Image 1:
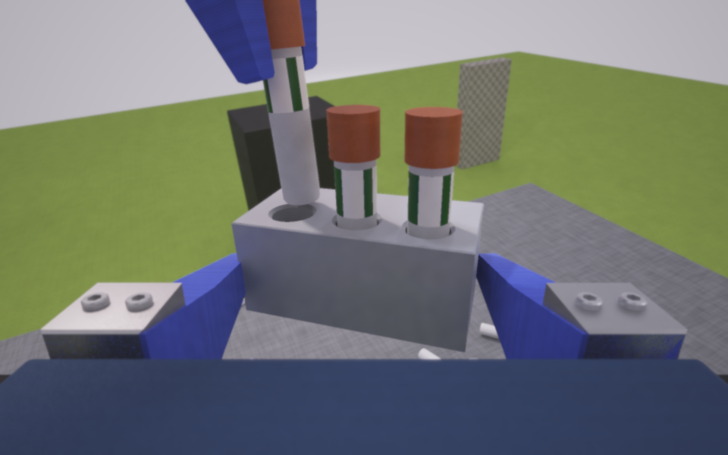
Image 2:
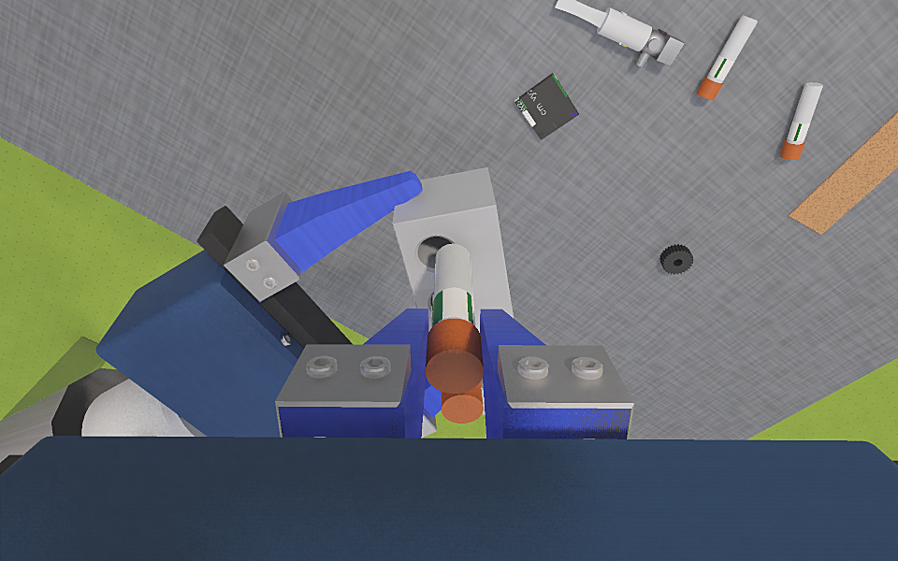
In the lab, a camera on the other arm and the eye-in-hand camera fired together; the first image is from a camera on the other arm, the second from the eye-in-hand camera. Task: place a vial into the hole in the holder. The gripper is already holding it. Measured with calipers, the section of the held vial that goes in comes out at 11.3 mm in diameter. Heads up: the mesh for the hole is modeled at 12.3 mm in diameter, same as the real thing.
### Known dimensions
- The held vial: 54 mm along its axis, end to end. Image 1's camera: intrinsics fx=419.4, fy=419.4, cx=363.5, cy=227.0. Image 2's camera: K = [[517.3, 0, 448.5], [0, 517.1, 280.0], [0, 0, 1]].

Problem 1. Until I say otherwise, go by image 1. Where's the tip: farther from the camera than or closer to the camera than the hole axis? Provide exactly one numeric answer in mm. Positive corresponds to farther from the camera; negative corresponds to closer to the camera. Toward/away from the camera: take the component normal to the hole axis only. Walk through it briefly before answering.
Image 1: tip at x=302, y=198, hole at x=292, y=212
Image 2: tip at x=453, y=257, hole at x=436, y=254
Let g be the gap along the axis, d the offset away from image 1's camera, and s the offset to the right in image 1
s ≈ 3.3 mm
In image 1 it looks 3.7 mm out along the axis: 0.92 g + 0.38 d - 0.01 s = 3.7
In image 2 it looks 5.3 mm across the axis (right is positive): 0.77 d + 0.63 s = 5.3
Solving: g = 2.3 mm, d = 4.2 mm
Answer: 4.2
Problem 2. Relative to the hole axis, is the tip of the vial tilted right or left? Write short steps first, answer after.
Tip at x=302, y=198
50 mm back along its center line: x=274, y=15
If it were straight, that would be at x=285, y=14
The difference has a component of 11.0 px left
At about 4.0 px/mm, that's 11.0 / 4.0 = 2.8 mm
Its tail end leans asin(2.8 / 50) = 3° that way, so its tip points right
Answer: right
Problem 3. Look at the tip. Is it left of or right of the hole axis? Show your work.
Tip at x=302, y=198, hole at x=292, y=212
Gap along the axis ≈ 2.3 mm
Pushed straight in, it lands at x=303, y=205
Its miss has a component of 11.1 px right
Scale that way ≈ 3.35 px/mm
Offset = 11.1 / 3.35 = 3.3 mm
Answer: right
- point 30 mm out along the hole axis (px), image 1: x=281, y=108
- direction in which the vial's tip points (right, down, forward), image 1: [0.08, 0.90, 0.42]
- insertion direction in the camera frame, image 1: [0.02, 0.90, 0.43]
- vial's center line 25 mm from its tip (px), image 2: x=453, y=301
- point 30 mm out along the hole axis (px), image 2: x=437, y=311
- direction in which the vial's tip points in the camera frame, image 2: [0.00, -0.53, 0.85]
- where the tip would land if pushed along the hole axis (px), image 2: x=452, y=254
